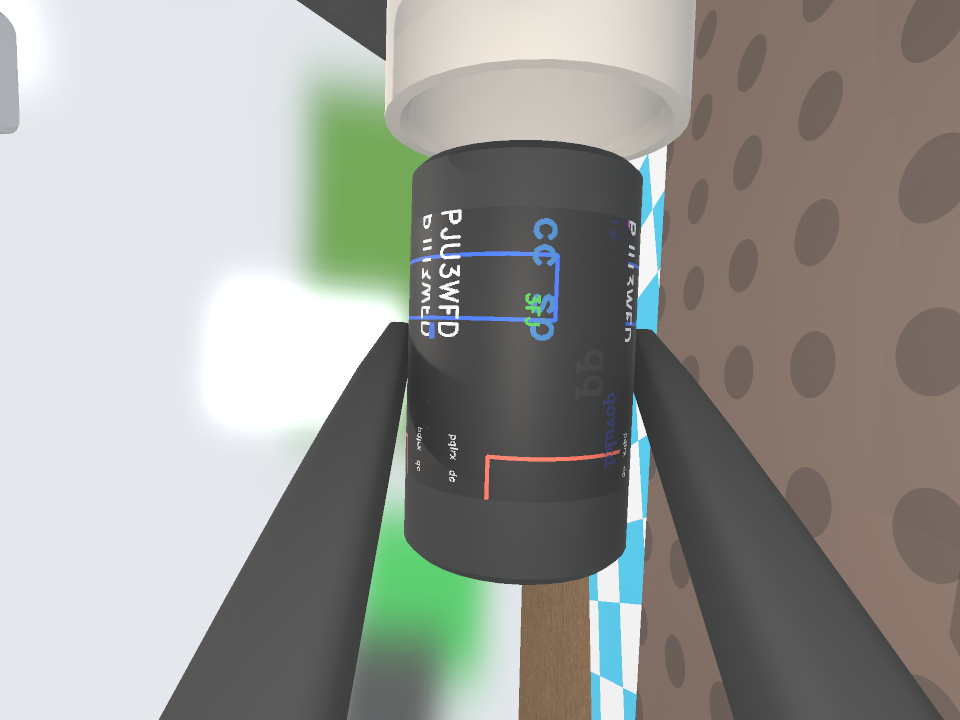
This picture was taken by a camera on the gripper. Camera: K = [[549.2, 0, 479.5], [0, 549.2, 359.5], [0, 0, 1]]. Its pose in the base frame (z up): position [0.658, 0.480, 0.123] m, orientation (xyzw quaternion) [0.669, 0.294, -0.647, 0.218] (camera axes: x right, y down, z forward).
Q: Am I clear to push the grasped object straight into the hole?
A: Yes. It's lined up and straight, so push it straight in.

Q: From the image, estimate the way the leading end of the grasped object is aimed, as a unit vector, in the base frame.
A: [-0.63, 0.77, 0.06]

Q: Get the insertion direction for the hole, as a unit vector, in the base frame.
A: [-0.63, 0.77, 0.06]

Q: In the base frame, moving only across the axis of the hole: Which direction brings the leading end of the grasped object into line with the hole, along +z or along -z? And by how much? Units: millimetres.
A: 1.2 mm -z

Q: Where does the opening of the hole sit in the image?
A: (533, 131)

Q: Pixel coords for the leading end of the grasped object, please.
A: (526, 175)

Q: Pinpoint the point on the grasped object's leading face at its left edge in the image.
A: (423, 174)

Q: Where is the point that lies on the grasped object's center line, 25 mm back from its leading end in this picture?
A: (522, 284)

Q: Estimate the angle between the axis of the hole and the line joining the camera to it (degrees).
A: 71

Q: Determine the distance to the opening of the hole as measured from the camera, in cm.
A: 13.6 cm

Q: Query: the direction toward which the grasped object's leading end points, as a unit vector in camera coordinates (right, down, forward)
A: [0.03, -1.00, -0.06]

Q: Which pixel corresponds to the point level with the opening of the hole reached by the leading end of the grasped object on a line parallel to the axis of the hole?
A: (527, 132)
